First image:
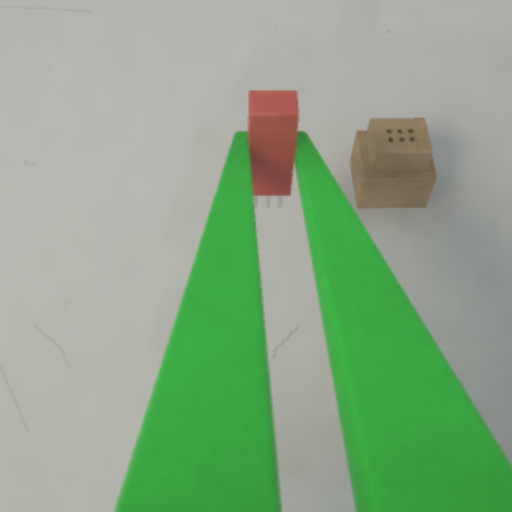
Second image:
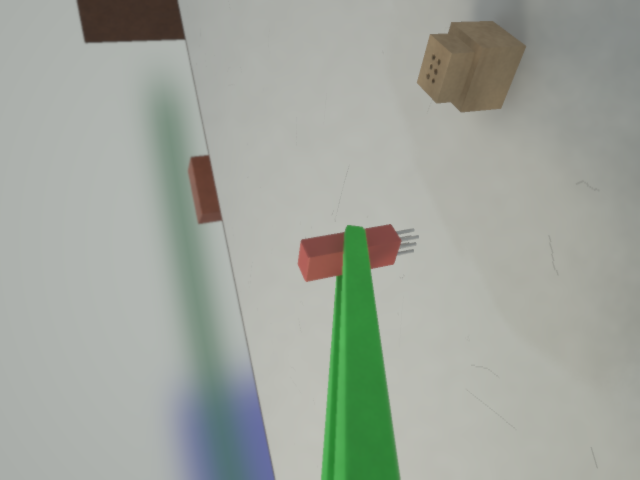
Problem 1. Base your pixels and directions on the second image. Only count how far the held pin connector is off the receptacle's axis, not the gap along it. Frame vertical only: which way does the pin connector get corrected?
Toward the top

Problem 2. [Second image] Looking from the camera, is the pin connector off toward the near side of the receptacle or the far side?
Far side

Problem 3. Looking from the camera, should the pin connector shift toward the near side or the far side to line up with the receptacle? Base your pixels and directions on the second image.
Near side
